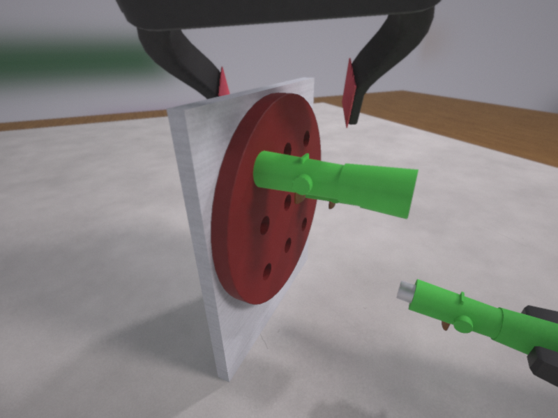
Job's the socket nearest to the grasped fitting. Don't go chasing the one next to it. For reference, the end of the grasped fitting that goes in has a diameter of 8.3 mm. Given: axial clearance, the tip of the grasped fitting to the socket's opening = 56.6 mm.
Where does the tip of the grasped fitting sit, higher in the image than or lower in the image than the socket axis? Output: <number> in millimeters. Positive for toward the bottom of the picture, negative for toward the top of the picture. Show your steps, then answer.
Tip at (398, 289), socket at (287, 245)
Gap along the axis ≈ 56.6 mm
Pushed straight in, it lands at (283, 256)
Its miss has a component of 11.8 px toward the bottom of the picture
Scale that way ≈ 1.93 px/mm
Offset = 11.8 / 1.93 = 6.1 mm
Final answer: +6.1
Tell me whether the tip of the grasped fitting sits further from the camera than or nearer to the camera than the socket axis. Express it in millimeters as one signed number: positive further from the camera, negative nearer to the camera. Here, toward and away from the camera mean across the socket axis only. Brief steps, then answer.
Tip at (398, 289), socket at (287, 245)
Gap along the axis ≈ 56.6 mm
Pushed straight in, it lands at (283, 256)
Its miss has a component of 1.2 px nearer to the camera
Scale that way ≈ 0.65 px/mm
Offset = 1.2 / 0.65 = 1.8 mm
Final answer: -1.8
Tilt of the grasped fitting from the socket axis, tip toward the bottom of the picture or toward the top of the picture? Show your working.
Tip at (398, 289)
50 mm back along its center line: (534, 337)
If it were straight, that would be at (537, 328)
The difference has a component of 8.9 px toward the bottom of the picture
At about 2.68 px/mm, that's 8.9 / 2.68 = 3.3 mm
Its rear end leans asin(3.3 / 50) = 4° that way, so its tip points toward the top of the picture
Final answer: up
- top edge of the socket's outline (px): (290, 237)
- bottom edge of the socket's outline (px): (285, 253)
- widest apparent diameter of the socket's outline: 16 px
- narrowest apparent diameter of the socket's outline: 5 px
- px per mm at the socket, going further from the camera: 0.6
